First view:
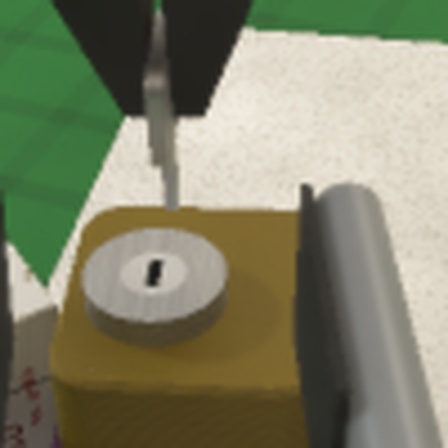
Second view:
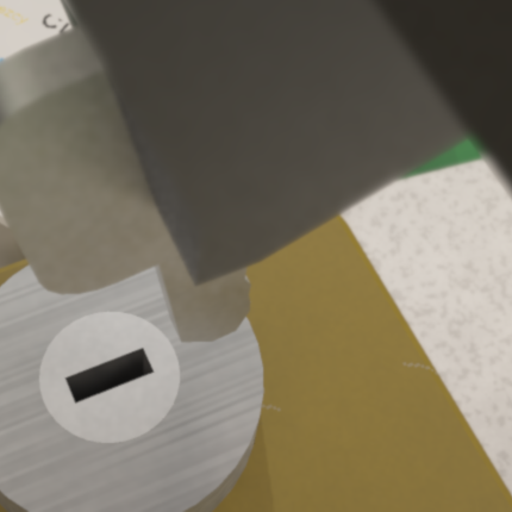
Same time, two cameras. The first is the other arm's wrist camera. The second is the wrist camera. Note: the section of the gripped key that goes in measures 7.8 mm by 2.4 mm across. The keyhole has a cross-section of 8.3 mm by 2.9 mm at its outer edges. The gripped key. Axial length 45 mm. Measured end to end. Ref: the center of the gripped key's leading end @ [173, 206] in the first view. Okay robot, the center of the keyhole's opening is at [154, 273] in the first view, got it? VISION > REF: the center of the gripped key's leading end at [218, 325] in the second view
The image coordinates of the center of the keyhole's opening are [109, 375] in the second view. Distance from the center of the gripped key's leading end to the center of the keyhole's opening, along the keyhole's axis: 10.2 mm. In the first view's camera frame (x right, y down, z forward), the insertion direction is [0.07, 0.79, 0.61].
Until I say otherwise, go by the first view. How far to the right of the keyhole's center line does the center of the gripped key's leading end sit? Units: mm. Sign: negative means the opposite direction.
+5.1
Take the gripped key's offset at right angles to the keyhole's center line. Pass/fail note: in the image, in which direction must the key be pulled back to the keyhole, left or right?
Left
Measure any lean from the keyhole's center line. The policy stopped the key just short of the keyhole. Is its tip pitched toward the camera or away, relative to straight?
Its tip is pitched away from the camera.
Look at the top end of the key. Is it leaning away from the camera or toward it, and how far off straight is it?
Toward the camera, 8.0 degrees
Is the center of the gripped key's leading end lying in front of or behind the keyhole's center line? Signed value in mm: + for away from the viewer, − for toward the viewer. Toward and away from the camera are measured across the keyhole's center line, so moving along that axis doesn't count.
+8.9
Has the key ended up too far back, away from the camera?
Yes
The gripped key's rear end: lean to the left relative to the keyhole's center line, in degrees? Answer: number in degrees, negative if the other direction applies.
+0.7
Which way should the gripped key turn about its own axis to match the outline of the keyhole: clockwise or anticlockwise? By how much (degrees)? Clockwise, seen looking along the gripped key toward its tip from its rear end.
0.0°
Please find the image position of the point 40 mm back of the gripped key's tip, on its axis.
[161, 59]
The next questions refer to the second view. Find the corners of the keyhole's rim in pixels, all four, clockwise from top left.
[64, 377], [143, 347], [154, 372], [75, 403]
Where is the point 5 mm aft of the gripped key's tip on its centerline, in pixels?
[214, 303]
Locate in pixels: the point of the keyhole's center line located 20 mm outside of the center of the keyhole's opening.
[100, 279]
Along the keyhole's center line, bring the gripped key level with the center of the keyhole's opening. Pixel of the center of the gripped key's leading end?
[213, 369]
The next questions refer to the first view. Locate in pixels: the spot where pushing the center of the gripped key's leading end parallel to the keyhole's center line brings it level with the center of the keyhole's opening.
[176, 244]
